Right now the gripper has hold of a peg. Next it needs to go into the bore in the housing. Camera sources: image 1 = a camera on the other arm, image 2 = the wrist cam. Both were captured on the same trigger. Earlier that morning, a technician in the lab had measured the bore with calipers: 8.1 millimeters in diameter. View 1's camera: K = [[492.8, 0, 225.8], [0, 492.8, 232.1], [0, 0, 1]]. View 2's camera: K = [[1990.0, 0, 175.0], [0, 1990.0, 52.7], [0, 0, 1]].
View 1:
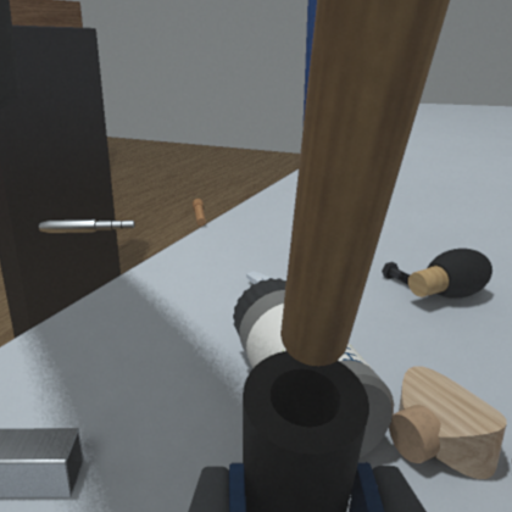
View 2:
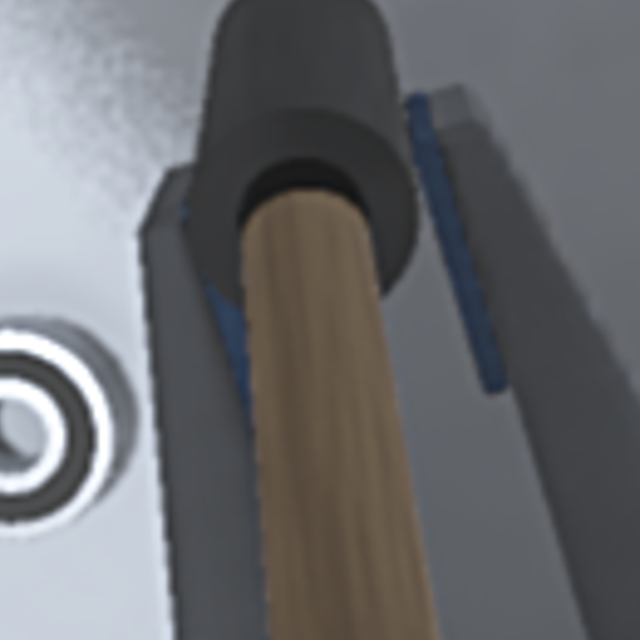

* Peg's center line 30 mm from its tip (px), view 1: (362, 92)
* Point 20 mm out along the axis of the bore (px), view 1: (320, 256)
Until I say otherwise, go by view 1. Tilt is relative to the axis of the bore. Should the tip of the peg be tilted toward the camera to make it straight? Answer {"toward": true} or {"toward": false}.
{"toward": true}
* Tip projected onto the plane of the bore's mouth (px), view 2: (304, 193)
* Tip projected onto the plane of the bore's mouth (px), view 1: (308, 385)
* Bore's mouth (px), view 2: (302, 219)
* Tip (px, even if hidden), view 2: (304, 237)
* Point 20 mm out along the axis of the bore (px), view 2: (304, 355)
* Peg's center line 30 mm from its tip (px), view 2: (350, 605)
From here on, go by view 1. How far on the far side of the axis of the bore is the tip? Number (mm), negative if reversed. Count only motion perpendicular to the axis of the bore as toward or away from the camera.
2
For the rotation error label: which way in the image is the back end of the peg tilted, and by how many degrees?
Right, 3°
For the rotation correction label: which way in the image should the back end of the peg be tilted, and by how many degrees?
Left, 3°
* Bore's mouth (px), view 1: (305, 396)
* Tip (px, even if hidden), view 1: (313, 339)
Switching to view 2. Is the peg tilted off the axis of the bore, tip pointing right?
No
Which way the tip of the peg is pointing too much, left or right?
It points too much to the left.
